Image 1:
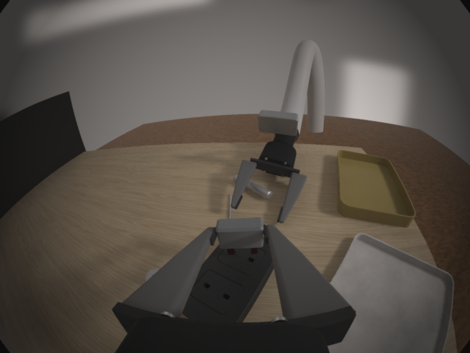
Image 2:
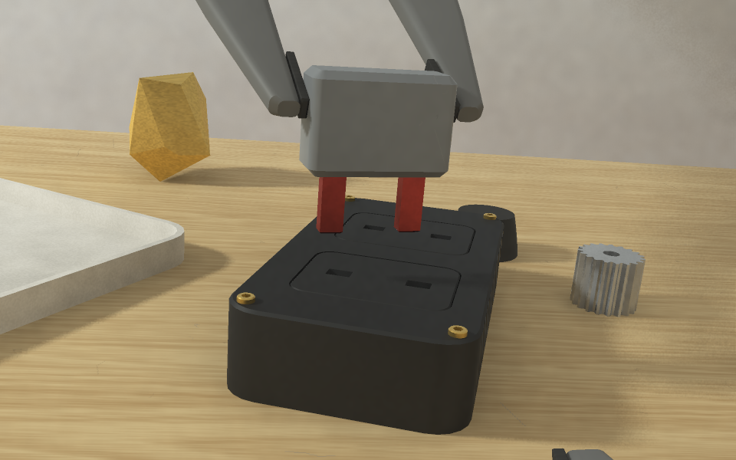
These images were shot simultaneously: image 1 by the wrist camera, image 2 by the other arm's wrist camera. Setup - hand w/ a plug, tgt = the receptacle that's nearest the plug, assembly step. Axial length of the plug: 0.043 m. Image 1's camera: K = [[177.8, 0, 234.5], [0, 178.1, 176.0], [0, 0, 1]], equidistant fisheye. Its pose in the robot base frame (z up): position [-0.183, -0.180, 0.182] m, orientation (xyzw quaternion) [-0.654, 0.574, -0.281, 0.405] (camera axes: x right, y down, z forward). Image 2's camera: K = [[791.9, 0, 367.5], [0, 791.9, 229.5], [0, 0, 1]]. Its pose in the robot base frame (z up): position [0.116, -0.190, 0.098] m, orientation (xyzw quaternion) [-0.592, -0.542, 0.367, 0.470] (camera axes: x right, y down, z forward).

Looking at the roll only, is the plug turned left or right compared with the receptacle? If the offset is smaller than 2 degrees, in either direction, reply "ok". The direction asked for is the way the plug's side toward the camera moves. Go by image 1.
Right
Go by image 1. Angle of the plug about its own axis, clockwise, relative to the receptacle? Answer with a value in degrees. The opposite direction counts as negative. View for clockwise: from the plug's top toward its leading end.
-29
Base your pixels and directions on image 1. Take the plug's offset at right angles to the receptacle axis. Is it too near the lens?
Yes
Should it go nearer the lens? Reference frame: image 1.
No
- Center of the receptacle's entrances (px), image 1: (241, 255)
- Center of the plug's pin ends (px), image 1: (242, 252)
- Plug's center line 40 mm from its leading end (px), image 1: (239, 225)
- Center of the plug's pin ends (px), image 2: (368, 231)
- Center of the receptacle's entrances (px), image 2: (378, 278)
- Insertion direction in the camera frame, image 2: [-0.08, 0.95, 0.29]
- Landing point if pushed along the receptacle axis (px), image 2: (365, 272)
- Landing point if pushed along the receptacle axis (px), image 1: (243, 259)
